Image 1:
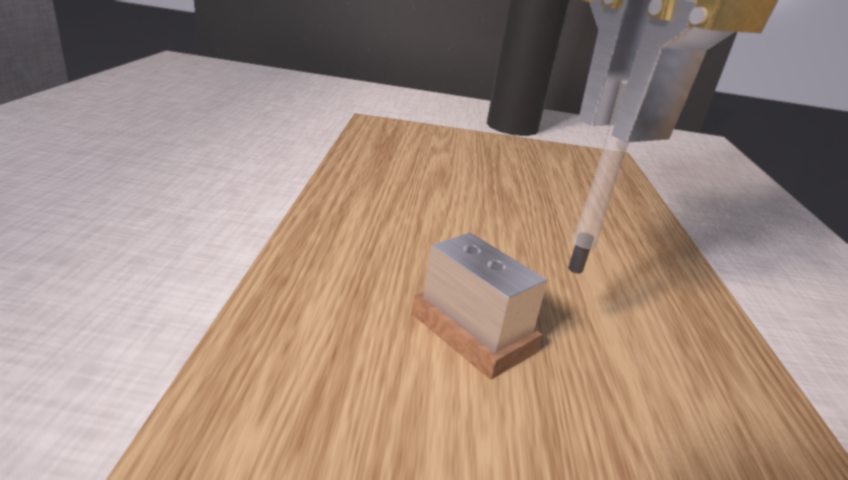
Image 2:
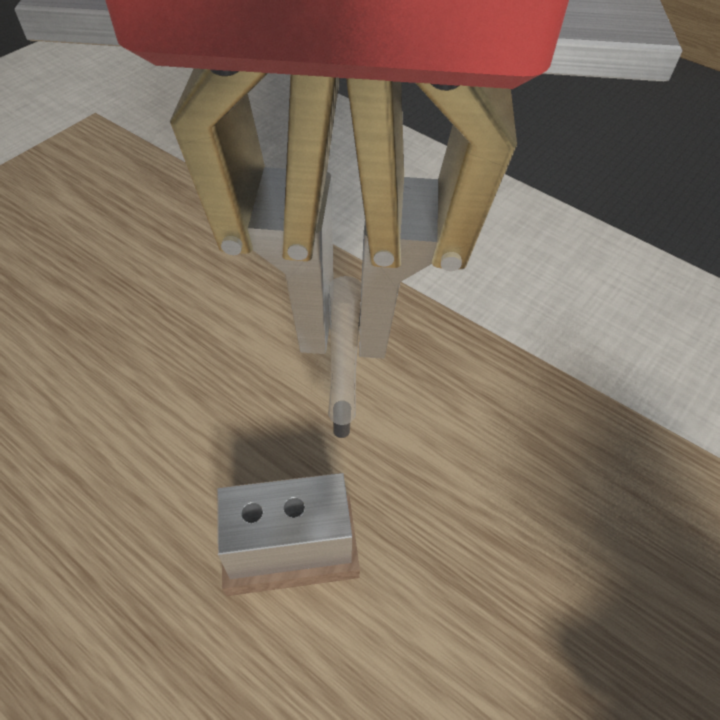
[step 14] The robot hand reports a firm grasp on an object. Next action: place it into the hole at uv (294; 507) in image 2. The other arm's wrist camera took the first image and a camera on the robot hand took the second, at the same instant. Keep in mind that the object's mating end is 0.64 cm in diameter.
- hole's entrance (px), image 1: (496, 265)
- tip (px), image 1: (575, 269)
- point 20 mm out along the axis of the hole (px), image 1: (505, 222)
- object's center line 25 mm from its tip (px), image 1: (592, 217)
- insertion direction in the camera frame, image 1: [-0.12, 0.86, 0.49]
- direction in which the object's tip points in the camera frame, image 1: [-0.13, 0.86, 0.50]
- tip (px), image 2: (341, 431)
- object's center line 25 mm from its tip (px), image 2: (342, 394)
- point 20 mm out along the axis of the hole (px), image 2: (290, 482)
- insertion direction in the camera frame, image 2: [-0.02, 0.58, 0.81]
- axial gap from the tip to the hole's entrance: 0.2 mm
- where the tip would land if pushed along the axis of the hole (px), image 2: (341, 431)
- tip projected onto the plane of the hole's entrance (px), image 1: (575, 270)

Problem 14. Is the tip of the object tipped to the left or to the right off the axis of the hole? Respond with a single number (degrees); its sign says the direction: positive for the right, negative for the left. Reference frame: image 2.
-1

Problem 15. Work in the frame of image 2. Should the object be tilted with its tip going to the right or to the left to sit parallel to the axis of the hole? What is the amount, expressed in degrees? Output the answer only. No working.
1° right

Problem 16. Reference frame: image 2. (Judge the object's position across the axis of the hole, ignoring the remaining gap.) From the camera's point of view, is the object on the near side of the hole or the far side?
The far side.

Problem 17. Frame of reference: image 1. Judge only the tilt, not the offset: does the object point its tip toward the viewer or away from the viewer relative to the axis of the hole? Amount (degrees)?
1° away
